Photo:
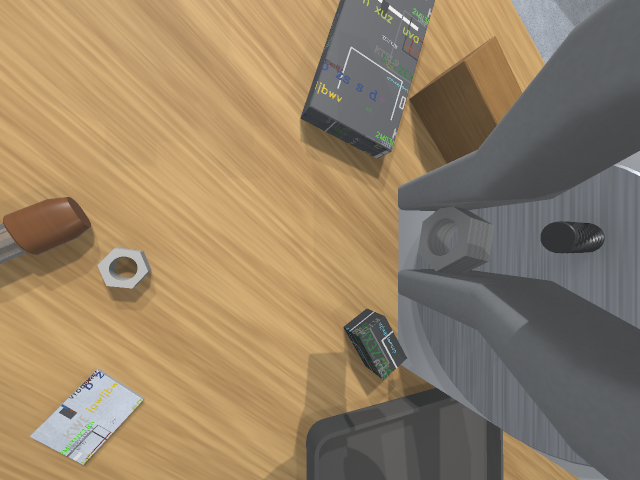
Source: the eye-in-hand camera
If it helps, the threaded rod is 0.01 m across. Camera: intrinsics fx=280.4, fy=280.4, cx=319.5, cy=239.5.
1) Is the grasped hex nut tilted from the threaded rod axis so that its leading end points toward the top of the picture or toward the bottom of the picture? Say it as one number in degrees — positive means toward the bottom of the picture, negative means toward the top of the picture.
11.5
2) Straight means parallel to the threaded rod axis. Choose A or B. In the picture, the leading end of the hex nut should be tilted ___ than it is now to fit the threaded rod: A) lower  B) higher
B
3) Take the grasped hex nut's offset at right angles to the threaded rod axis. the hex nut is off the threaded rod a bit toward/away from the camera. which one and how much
away, 4 mm
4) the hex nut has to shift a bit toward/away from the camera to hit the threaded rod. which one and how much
toward, 4 mm
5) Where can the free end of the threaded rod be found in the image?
[557, 237]
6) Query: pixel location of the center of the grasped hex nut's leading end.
[464, 243]
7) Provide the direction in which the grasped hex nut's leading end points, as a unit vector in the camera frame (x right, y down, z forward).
[0.90, 0.21, 0.37]
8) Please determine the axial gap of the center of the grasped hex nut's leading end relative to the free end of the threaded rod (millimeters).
33
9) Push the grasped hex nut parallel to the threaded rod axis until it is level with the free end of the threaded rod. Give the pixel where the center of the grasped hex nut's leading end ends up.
[540, 243]
